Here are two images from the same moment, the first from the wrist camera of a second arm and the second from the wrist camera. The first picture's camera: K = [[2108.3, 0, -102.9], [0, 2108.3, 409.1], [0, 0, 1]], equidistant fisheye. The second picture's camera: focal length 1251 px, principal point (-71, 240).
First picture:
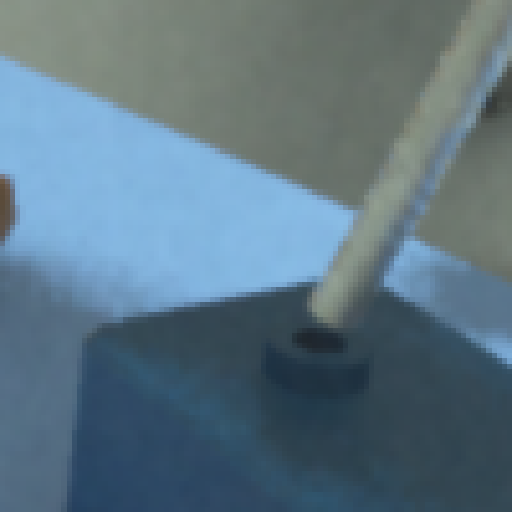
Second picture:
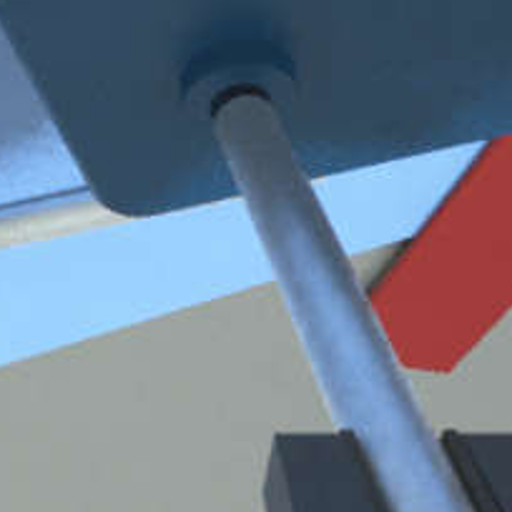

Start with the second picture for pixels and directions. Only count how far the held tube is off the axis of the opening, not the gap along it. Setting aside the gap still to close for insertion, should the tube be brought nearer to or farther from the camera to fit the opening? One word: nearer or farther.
farther
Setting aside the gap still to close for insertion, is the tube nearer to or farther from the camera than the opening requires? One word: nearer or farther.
nearer
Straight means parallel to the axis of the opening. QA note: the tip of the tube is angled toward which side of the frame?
Left
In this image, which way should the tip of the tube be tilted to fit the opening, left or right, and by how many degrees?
Right, 8 degrees
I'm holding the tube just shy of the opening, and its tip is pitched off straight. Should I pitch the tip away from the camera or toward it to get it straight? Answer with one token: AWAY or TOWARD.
TOWARD
